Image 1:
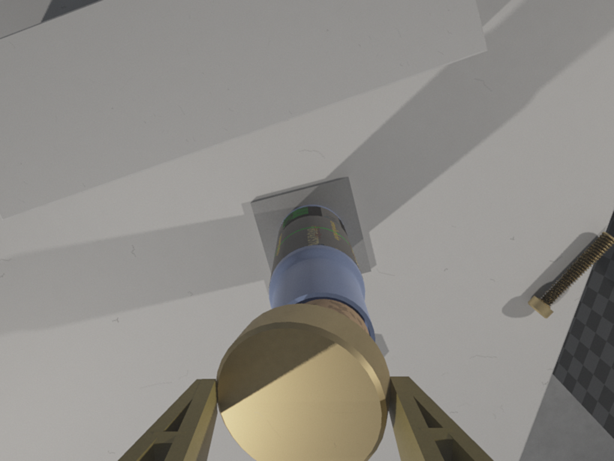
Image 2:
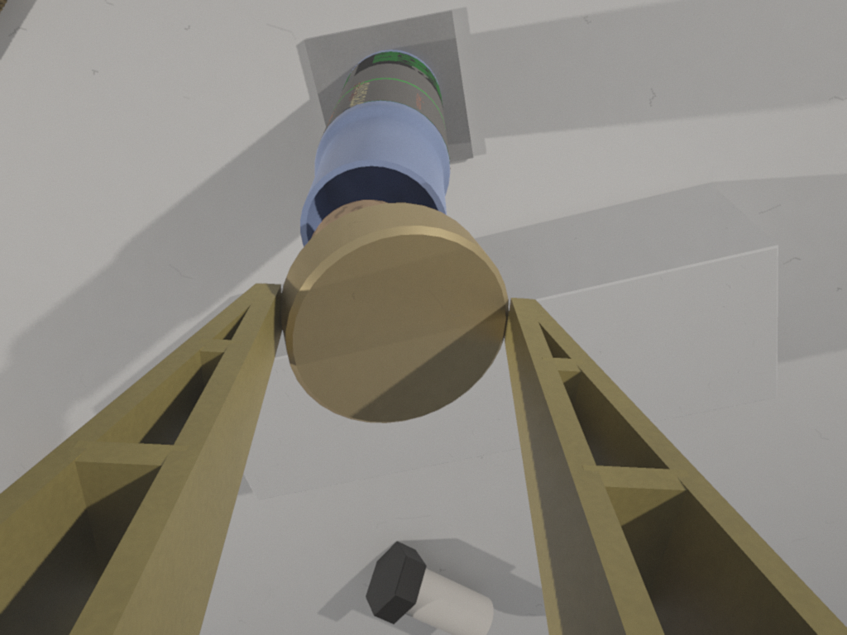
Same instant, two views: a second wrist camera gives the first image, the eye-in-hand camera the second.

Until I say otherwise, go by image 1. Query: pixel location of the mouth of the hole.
(321, 343)
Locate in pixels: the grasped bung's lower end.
(327, 339)
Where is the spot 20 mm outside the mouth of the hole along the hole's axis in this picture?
(324, 380)
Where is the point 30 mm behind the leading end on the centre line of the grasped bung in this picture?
(298, 401)
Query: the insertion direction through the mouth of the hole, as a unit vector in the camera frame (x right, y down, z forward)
[-0.01, -0.24, 0.97]
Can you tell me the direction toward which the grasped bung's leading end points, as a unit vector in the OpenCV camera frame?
[0.25, -0.24, 0.94]
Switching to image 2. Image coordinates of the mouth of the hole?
(374, 232)
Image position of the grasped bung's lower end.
(365, 254)
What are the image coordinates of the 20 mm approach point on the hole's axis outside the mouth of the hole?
(368, 275)
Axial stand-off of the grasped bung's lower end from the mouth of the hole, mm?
4 mm
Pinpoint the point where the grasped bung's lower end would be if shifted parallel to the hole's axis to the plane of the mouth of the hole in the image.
(367, 246)
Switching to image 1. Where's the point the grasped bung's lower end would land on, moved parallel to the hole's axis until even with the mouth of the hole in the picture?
(326, 332)
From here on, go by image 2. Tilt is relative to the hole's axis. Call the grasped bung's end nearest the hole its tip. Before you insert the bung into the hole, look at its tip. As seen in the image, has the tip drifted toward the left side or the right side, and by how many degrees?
The left side, 15 degrees
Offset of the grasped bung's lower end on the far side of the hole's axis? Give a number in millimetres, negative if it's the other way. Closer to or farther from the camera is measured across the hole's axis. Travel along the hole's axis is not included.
3
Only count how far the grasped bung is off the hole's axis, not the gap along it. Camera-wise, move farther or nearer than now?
Nearer
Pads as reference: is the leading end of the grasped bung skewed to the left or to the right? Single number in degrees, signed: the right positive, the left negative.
-15
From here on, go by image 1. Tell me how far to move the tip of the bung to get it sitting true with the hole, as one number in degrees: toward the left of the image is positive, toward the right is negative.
15°
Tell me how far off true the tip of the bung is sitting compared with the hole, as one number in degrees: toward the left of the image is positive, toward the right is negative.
-15°
